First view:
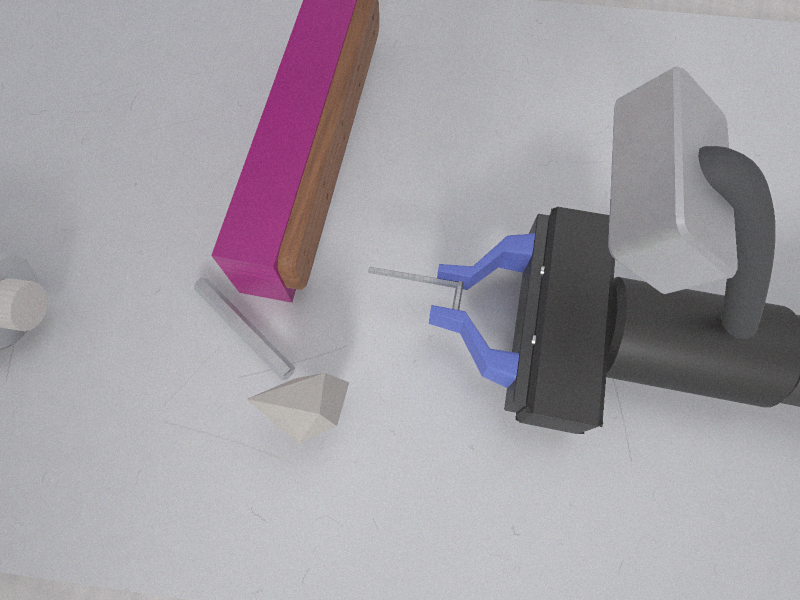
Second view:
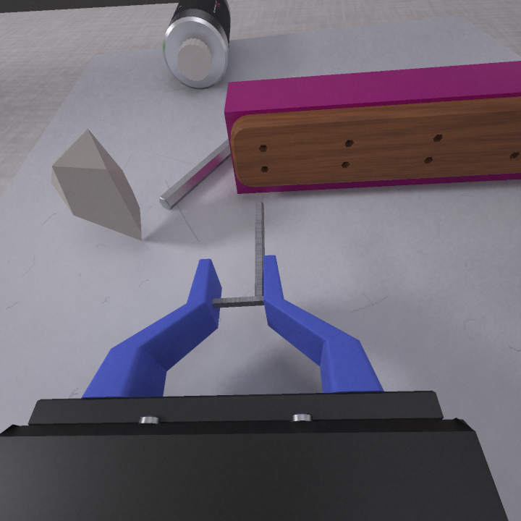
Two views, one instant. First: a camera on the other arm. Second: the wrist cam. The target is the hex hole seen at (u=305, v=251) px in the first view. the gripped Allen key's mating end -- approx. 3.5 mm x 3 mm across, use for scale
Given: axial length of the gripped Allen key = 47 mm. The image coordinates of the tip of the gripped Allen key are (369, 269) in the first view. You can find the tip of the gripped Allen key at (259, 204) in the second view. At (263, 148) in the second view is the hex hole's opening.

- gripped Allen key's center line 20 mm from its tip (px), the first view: (409, 276)
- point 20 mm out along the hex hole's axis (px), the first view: (344, 258)
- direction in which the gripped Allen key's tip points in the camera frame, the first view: [-0.98, -0.17, 0.08]
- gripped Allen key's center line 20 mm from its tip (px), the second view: (259, 241)
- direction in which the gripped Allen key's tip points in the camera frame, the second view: [-0.01, -0.80, 0.60]
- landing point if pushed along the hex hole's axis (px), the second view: (259, 156)
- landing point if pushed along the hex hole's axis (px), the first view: (305, 258)
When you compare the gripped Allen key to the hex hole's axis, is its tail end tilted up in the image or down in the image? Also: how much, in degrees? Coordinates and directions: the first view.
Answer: 0°
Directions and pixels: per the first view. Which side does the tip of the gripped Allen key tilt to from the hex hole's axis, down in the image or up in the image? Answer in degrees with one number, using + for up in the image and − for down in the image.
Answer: 0
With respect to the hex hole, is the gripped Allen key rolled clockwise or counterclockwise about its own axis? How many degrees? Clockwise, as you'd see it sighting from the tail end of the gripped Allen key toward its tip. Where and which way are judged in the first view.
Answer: Can't tell exactly from this view: somewhere between 8° clockwise and 26° counterclockwise. A closer look or another angle would help.
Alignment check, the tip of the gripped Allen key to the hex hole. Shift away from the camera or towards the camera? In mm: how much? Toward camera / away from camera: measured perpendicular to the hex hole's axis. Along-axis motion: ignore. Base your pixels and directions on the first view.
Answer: 2.9 mm towards
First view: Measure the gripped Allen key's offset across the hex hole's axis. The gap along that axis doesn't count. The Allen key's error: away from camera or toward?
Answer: Away from the camera.
